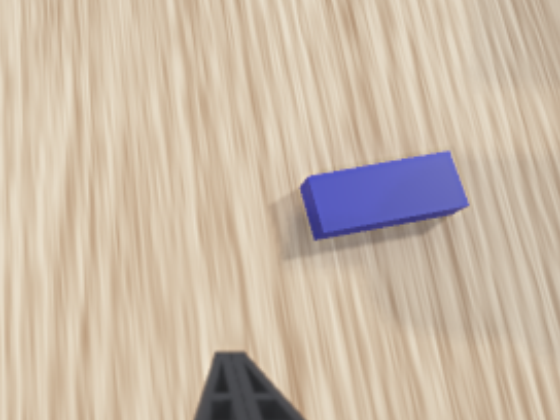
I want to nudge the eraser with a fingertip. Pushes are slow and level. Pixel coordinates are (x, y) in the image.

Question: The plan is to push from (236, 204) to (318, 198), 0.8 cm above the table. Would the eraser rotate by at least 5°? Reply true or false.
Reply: false
